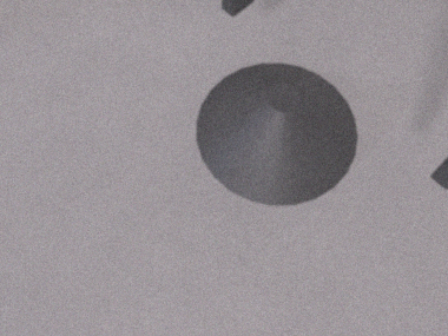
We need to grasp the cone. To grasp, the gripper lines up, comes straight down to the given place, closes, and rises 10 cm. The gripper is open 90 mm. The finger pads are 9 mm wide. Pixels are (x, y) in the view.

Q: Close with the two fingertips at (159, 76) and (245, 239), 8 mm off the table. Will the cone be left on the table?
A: Yes.
